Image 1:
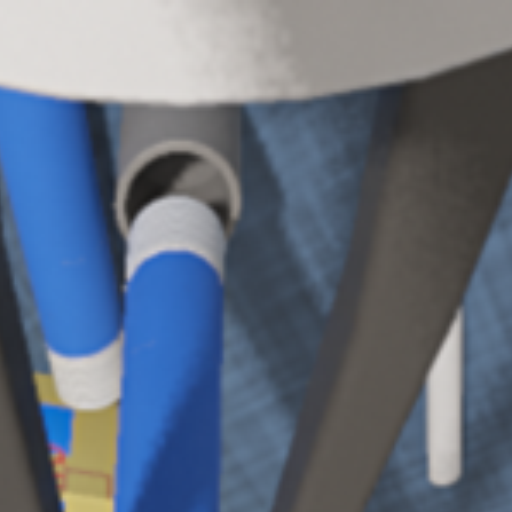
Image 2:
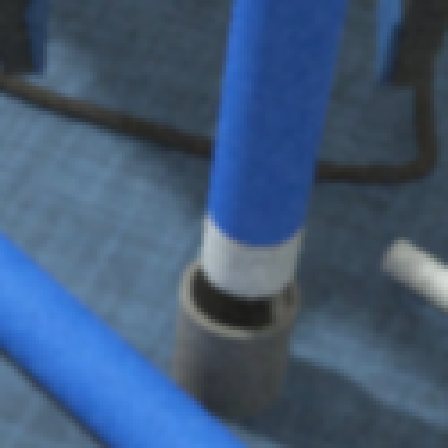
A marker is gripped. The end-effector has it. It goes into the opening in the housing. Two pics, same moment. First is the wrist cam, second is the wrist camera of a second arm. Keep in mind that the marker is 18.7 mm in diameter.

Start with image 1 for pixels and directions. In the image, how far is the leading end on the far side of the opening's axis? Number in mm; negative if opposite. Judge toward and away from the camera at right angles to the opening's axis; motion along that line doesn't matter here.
0.9
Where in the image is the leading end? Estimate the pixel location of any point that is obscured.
(176, 242)
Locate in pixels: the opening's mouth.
(177, 207)
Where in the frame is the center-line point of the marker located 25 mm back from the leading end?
(173, 334)
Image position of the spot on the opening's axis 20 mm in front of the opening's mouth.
(175, 279)
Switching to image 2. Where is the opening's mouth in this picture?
(240, 291)
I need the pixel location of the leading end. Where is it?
(248, 265)
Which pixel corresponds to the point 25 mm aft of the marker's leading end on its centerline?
(262, 174)
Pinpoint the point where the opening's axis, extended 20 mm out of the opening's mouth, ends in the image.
(251, 222)
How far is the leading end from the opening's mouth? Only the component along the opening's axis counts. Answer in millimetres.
8.6 mm
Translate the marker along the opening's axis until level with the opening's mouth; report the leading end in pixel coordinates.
(243, 293)
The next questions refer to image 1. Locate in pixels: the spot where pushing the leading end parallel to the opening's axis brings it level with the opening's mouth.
(177, 212)
